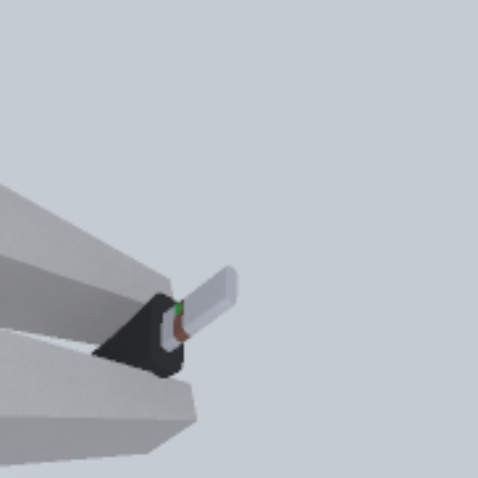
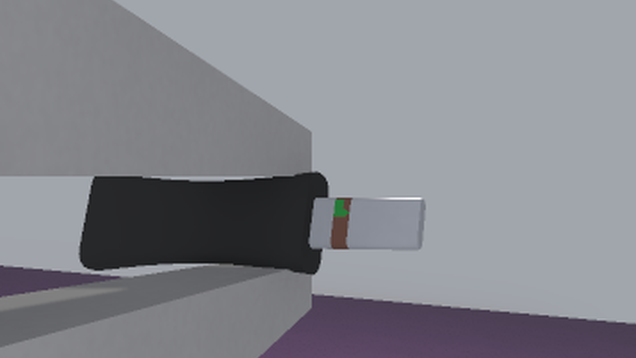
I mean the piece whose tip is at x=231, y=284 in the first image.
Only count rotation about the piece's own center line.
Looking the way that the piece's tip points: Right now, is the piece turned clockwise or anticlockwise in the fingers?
Anticlockwise
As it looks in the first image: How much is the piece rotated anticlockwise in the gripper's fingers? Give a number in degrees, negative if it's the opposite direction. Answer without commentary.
-16
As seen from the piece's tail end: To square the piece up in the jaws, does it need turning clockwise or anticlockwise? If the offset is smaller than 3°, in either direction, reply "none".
Clockwise
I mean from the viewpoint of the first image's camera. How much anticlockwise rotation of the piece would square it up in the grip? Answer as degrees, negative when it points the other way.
16
